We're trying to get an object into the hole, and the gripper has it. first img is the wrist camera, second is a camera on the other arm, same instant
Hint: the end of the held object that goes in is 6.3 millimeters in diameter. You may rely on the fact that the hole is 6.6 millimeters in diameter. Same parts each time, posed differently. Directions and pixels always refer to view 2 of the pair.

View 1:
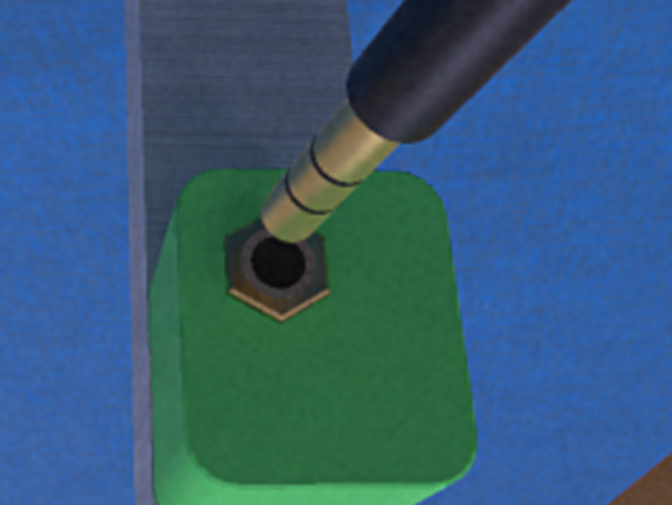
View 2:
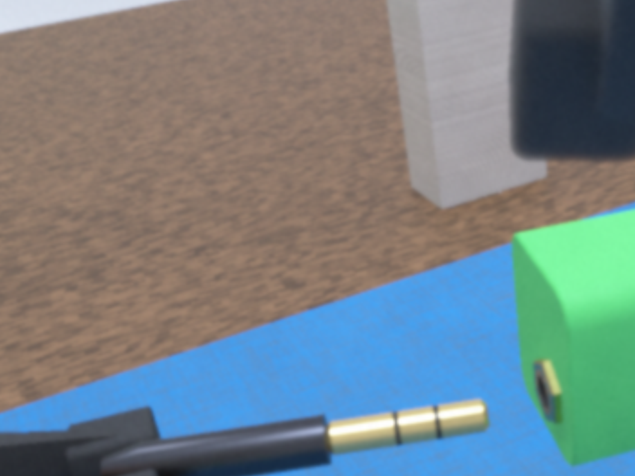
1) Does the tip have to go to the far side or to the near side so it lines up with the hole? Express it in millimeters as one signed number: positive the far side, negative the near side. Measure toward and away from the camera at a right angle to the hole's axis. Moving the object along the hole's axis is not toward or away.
+0.3
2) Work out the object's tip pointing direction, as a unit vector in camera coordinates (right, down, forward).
[0.99, -0.14, 0.09]

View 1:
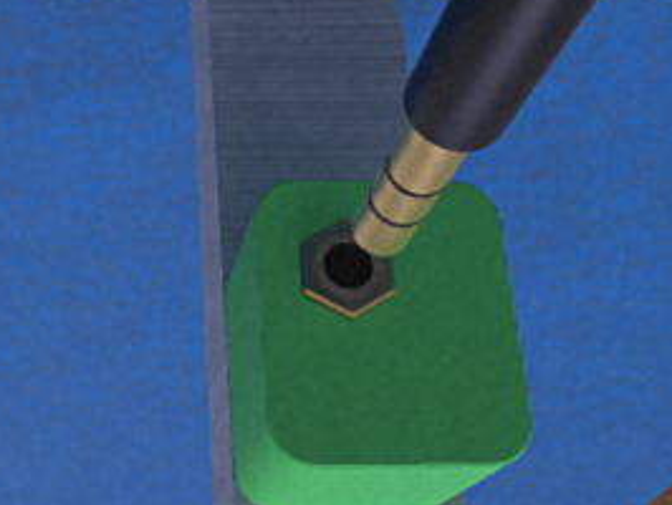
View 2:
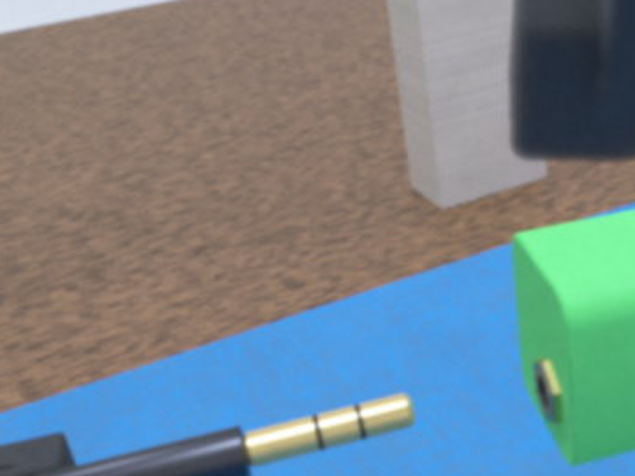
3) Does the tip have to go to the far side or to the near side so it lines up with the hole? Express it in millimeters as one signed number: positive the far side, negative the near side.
+4.6
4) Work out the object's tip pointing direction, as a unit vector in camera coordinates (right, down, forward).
[0.95, -0.23, 0.19]

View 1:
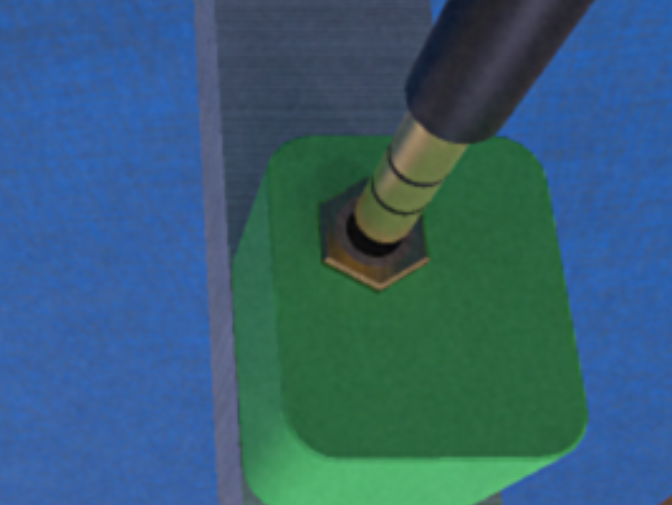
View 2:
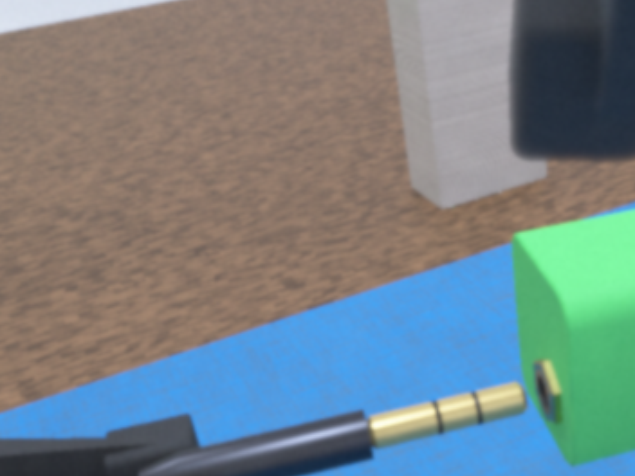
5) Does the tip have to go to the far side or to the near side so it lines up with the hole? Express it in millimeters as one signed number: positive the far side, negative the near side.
0.0
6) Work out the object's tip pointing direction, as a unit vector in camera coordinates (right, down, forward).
[0.95, -0.21, 0.21]
